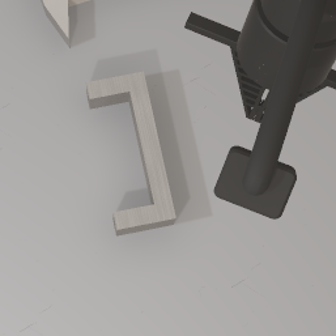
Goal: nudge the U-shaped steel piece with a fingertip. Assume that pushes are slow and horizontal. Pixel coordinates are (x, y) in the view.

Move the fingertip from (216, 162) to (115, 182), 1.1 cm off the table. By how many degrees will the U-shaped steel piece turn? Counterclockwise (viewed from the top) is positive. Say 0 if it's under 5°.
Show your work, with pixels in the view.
In the view, it goes mostly left.
The center of mass is at (139, 151).
The push's line passes below the center of mass.
Pushing left, below the center of mass, turns it clockwise.
Answer: -36
